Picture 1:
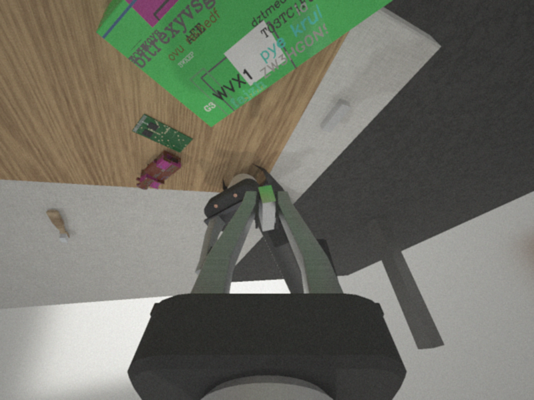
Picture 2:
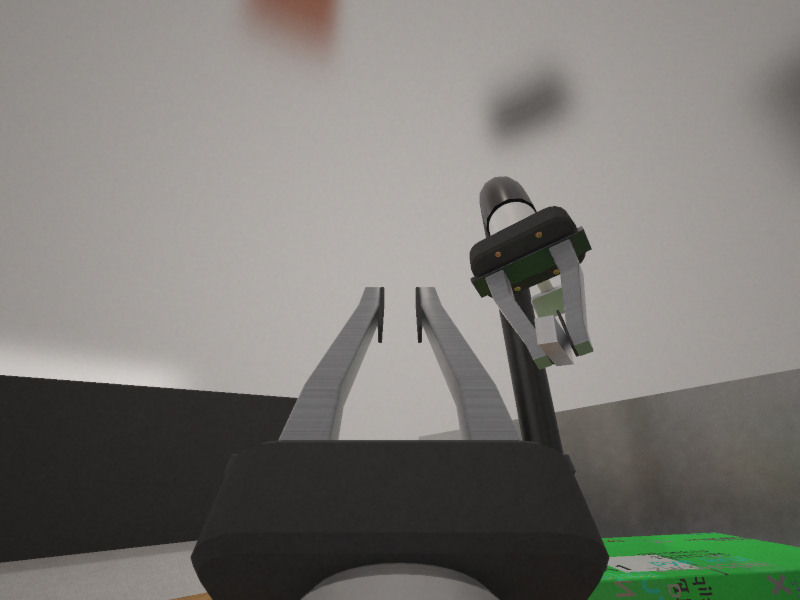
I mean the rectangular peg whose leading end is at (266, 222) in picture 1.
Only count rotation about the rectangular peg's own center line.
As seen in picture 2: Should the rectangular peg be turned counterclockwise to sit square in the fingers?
yes
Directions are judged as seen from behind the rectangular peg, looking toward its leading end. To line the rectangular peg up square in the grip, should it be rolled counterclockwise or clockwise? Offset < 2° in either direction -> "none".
clockwise
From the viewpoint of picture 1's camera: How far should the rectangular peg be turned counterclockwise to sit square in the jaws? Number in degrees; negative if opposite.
-13
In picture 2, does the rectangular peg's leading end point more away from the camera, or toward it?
toward
